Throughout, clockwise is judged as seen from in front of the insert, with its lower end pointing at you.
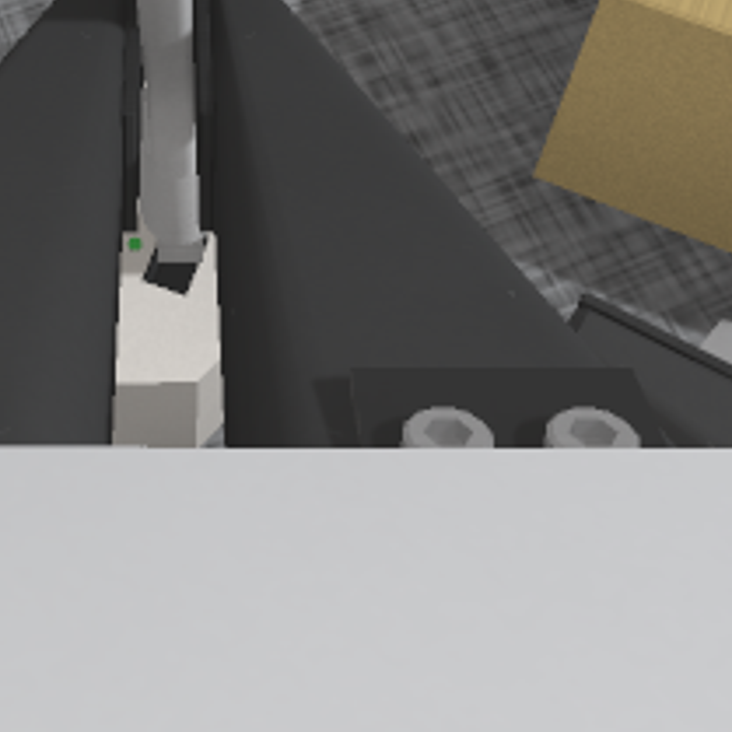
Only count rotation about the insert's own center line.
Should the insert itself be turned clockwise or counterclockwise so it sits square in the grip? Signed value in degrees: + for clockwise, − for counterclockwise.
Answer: 0
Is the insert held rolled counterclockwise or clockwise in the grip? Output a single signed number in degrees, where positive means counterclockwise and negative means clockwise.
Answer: 0
